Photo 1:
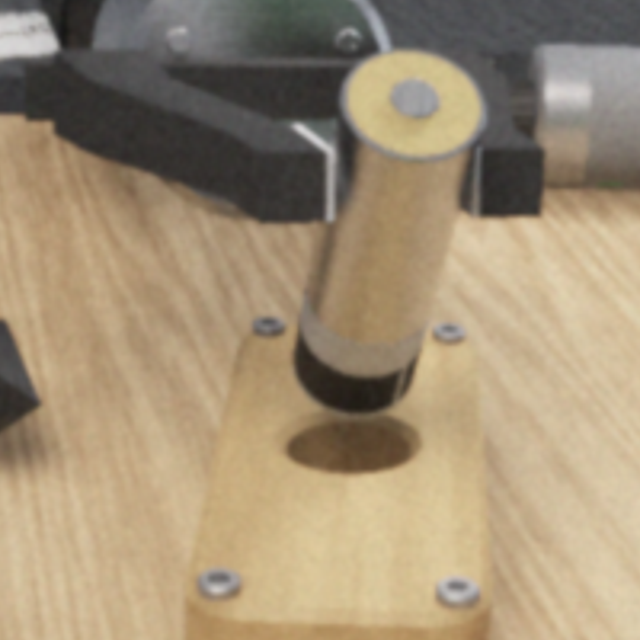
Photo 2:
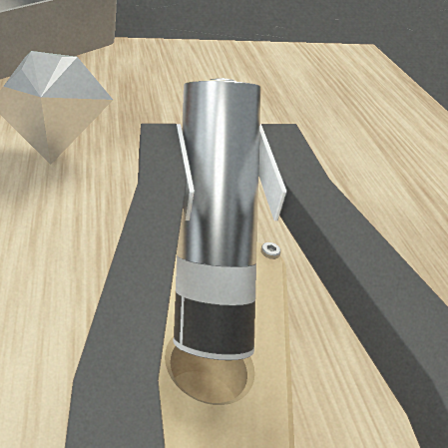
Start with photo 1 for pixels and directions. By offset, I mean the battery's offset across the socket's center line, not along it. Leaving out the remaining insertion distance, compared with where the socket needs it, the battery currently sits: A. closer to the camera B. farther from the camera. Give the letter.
B
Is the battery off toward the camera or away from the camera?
away from the camera
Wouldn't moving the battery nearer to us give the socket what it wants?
Yes
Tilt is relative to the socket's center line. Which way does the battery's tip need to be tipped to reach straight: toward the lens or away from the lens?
Toward the lens, by 33°.
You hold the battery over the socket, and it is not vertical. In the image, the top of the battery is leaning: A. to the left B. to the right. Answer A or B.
B
